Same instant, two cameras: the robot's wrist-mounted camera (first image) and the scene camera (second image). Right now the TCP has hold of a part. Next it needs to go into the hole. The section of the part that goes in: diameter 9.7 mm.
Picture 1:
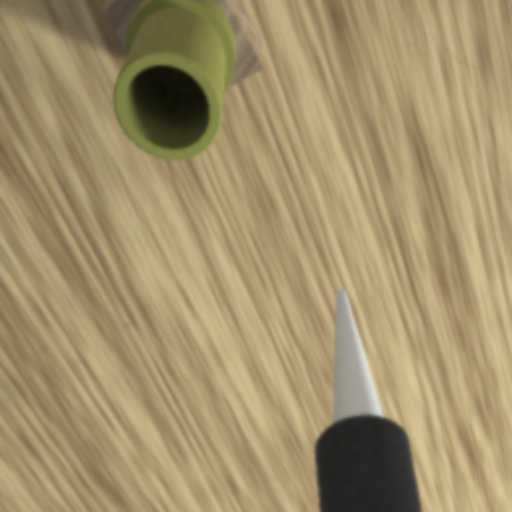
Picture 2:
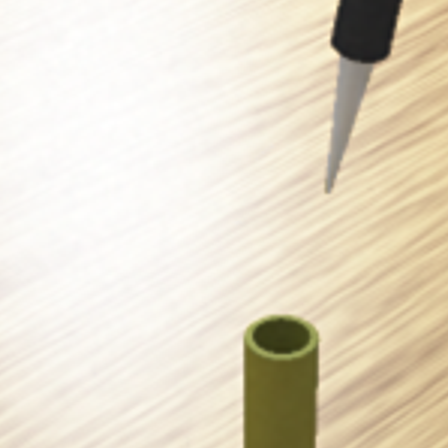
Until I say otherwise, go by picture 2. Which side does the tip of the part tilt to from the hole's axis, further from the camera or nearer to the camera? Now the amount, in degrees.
5 deg nearer
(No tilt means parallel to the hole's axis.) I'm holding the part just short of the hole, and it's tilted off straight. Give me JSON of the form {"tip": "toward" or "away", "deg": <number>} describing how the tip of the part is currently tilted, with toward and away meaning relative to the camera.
{"tip": "toward", "deg": 5}
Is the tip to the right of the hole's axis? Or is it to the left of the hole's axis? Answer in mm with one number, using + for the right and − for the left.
+11
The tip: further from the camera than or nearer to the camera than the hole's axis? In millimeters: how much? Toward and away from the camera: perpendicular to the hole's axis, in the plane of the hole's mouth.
41 mm further
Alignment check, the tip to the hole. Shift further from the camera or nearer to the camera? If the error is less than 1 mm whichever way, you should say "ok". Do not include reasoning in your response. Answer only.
Nearer
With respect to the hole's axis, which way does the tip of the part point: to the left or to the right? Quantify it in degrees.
10 deg left
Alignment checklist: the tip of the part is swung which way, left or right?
left
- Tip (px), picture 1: (340, 293)
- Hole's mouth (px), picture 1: (168, 108)
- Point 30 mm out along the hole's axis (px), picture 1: (156, 159)
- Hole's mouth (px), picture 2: (281, 336)
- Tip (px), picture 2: (327, 192)
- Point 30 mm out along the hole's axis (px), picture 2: (283, 239)
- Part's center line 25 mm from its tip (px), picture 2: (346, 109)
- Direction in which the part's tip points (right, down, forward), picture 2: [-0.17, 0.86, 0.48]
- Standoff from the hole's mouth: 17 mm
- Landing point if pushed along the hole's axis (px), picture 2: (325, 244)
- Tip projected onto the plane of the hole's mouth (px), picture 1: (334, 258)
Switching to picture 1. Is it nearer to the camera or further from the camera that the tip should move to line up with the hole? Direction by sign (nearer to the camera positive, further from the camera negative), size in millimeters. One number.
+29
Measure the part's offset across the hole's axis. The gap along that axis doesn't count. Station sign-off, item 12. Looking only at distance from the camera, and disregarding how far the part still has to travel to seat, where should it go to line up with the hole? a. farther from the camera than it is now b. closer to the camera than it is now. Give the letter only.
b
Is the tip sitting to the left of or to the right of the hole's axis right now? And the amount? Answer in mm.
31 mm right
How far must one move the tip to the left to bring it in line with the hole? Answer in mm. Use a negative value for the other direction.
+31
